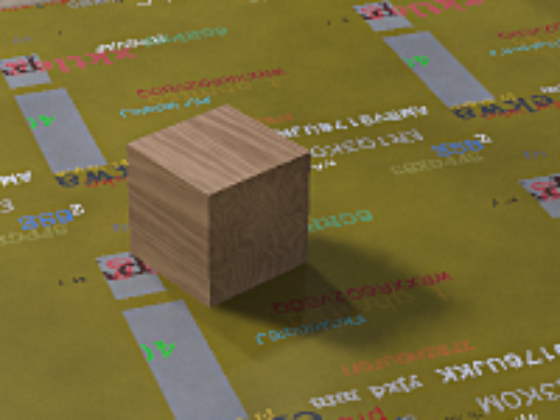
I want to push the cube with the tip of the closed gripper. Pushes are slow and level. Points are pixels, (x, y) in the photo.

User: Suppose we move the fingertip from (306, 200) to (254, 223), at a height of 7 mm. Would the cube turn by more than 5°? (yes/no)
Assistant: no
